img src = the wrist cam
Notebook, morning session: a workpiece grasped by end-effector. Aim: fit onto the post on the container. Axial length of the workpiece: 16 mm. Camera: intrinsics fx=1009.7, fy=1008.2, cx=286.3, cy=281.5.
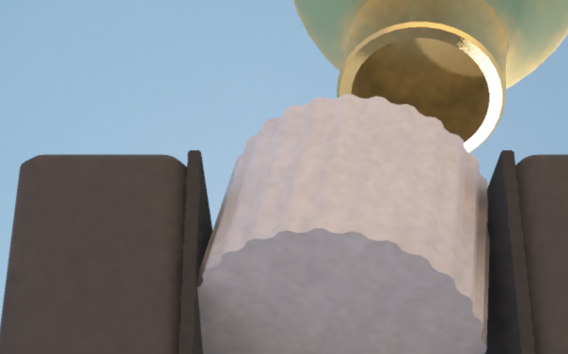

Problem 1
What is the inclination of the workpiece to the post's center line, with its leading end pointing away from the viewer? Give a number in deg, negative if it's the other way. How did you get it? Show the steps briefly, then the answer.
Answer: If it were straight, the workpiece would be seen about 39° from end-on
It's seen about 39° from end-on
Its rear end leans 39 - 39 = 0°
=> 0
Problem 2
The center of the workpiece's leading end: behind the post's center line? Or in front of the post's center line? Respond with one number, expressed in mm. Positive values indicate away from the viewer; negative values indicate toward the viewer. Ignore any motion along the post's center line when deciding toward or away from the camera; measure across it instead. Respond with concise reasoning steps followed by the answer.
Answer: Leading end at [358, 205], post at [419, 99]
Gap along the axis ≈ 19.7 mm
Pushed straight on, it lands at [380, 80]
Its miss has a component of 14.0 px toward the viewer
Scale that way ≈ 8.65 px/mm
Offset = 14.0 / 8.65 = 1.6 mm
=> -1.6
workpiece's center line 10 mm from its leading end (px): [344, 285]
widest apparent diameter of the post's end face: 169 px
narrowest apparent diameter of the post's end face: 143 px
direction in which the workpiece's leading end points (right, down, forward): [0.16, -0.68, 0.71]
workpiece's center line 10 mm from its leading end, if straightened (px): [344, 285]
